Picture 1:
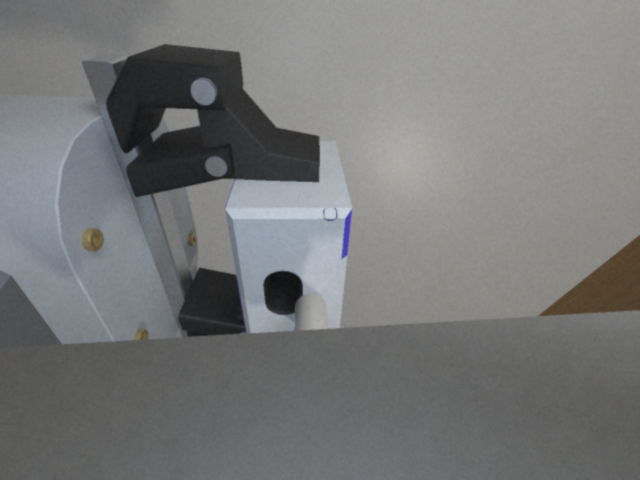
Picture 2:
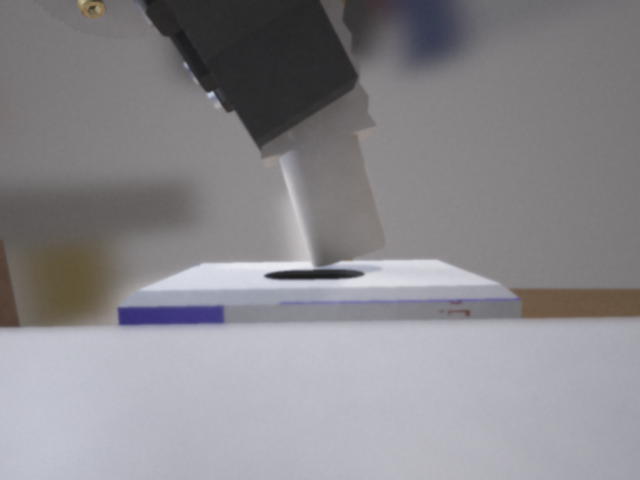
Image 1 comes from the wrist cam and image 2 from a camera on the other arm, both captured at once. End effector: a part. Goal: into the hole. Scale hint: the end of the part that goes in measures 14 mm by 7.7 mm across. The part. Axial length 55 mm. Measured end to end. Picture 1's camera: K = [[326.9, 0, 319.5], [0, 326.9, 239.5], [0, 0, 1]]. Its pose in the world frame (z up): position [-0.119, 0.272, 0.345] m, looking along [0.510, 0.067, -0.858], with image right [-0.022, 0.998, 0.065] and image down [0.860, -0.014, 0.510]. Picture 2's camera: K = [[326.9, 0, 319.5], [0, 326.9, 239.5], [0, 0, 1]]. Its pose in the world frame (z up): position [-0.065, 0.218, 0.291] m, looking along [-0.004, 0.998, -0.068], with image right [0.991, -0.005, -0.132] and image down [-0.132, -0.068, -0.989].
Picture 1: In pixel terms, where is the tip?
[311, 316]
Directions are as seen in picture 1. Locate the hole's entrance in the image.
[283, 294]
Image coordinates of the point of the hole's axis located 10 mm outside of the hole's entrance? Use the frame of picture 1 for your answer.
[282, 327]
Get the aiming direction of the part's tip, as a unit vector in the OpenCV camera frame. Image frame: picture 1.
[-0.06, -0.37, 0.93]
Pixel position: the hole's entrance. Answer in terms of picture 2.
[314, 274]
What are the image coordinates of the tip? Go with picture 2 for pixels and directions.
[349, 255]
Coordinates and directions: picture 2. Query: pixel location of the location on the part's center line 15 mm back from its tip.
[325, 172]
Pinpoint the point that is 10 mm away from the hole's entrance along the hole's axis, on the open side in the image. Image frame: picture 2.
[313, 209]
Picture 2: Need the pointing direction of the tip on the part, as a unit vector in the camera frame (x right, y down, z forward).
[0.29, 0.96, 0.07]
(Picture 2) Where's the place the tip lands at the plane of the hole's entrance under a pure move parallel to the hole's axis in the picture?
[350, 266]
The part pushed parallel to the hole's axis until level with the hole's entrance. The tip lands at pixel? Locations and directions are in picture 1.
[310, 310]
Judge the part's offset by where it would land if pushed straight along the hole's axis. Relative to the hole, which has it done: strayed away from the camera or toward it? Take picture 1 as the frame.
away
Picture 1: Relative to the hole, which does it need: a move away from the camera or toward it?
toward
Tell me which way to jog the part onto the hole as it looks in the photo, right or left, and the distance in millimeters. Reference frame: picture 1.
Left, 7 millimeters
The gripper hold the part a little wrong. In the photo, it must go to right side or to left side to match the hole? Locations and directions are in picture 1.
Left side
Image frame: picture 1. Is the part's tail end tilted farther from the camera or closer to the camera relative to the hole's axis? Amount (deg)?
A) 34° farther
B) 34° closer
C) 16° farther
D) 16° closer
D
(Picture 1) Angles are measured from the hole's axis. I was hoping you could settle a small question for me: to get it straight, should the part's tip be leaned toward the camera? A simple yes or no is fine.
Yes
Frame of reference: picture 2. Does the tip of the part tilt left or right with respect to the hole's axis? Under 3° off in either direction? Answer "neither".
Right
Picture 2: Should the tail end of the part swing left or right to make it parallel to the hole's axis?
Right
